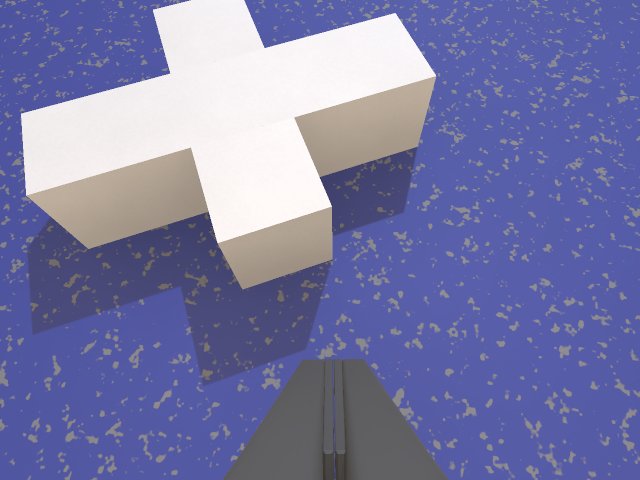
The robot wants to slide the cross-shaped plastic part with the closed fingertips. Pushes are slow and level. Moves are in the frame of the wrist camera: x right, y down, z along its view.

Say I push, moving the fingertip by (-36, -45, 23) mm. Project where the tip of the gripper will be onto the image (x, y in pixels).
(199, 197)

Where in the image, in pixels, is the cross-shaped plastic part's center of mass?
(240, 131)

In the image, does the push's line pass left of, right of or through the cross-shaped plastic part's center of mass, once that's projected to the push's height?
Left of it

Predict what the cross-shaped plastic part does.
It slides, and turns clockwise by about 25° (seen from above).
